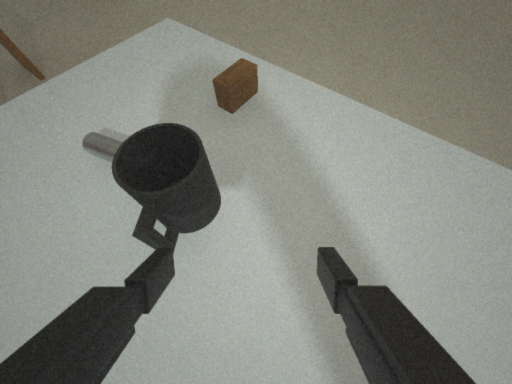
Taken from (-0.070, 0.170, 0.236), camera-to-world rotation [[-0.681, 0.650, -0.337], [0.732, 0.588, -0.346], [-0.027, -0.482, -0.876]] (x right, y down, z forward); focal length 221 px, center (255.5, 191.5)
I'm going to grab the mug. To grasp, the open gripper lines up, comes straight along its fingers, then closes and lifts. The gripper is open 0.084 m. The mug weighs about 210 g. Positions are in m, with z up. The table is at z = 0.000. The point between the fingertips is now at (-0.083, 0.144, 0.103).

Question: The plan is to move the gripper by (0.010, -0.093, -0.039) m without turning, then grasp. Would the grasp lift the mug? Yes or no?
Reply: Yes

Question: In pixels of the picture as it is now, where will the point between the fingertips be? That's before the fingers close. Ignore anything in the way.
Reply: (163, 205)

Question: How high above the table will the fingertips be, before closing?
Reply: 0.064 m
